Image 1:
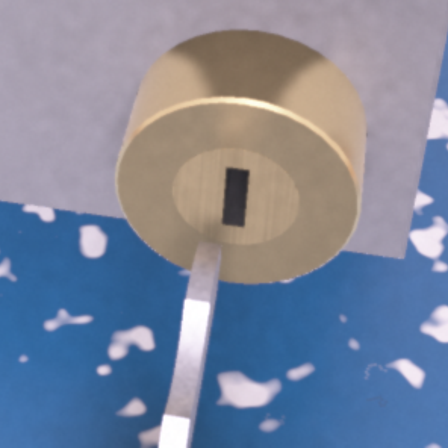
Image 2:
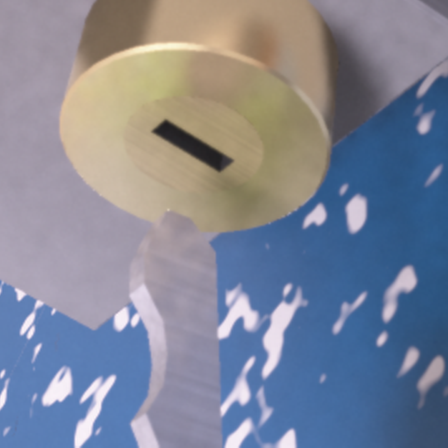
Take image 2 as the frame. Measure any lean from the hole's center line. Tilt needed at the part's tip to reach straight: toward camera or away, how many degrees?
Away, 5°
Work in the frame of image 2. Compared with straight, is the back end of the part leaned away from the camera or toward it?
Away from the camera
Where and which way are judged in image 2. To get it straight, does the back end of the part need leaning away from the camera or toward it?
Toward the camera
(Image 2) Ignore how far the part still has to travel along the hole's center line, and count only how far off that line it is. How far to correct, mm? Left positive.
-0.8 mm
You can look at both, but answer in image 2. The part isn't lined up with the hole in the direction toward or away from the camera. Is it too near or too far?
Too far
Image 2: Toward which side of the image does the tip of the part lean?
Left
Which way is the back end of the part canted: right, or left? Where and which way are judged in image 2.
It's canted right.
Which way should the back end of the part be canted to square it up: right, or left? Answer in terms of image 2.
It should be canted left.
